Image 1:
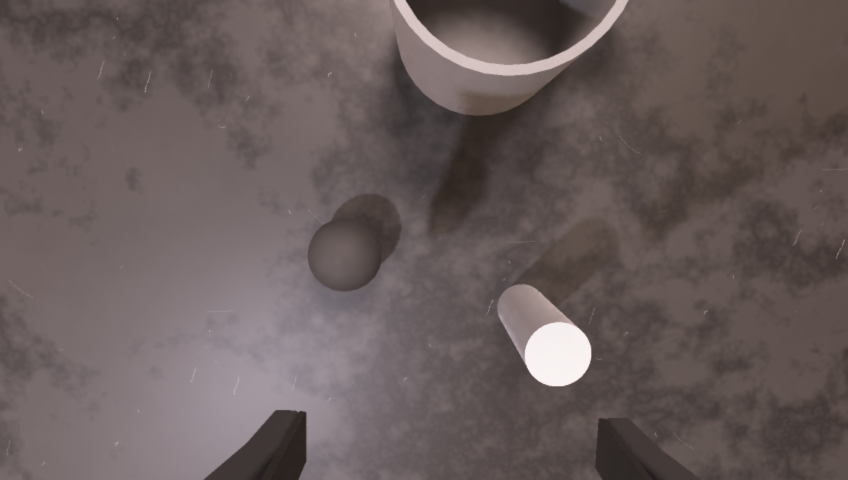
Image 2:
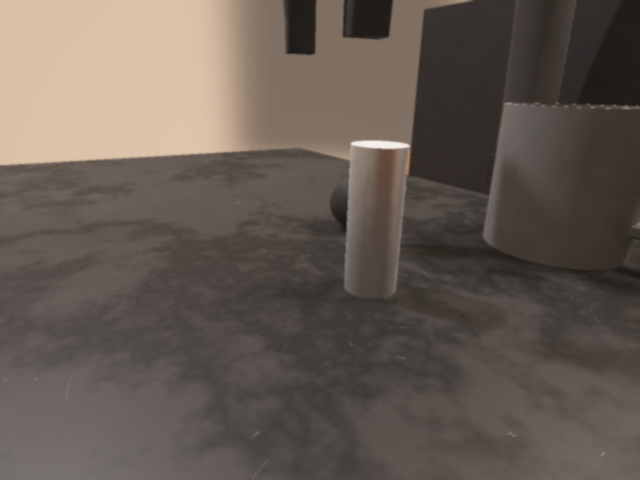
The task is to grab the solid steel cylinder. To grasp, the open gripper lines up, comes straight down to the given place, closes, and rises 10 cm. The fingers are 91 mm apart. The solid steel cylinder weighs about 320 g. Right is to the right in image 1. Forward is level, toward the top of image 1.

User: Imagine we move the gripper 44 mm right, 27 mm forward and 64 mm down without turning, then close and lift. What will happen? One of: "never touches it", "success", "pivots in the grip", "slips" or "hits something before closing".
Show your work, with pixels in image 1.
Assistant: Open fingertips: (441, 300) and (646, 305)
Their height above the table: 53 mm
Way in: clear.
The fingers overlap it by 20 mm from their tips.
They meet a corner or a slope.
That's too steep for friction to hold.
Answer: slips
